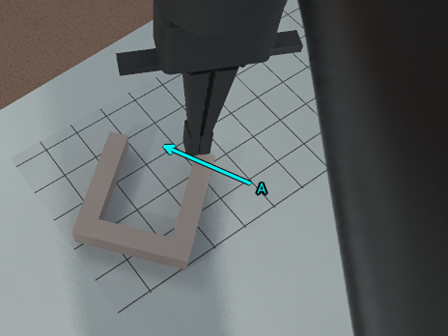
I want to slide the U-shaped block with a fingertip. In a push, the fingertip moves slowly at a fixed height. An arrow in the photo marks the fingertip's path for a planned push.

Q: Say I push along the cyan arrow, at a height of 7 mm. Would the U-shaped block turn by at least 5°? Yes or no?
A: Yes
